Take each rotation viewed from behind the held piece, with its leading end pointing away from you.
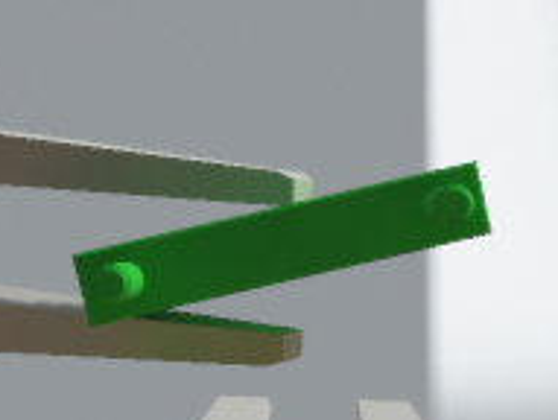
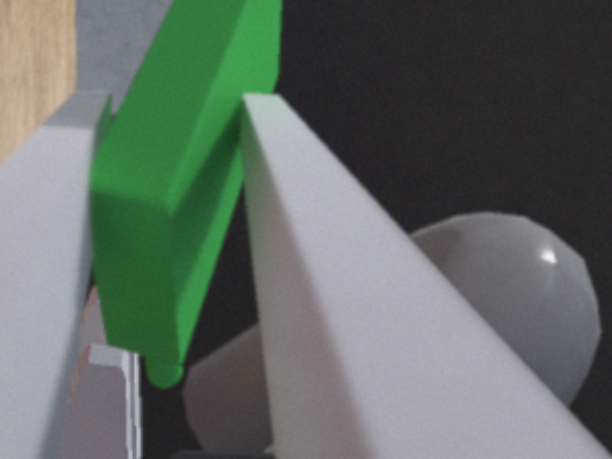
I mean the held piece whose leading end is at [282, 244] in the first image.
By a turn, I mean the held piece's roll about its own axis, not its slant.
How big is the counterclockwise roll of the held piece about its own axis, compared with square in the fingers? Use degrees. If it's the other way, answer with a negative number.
-17

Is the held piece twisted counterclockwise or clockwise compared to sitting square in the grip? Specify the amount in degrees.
17° clockwise
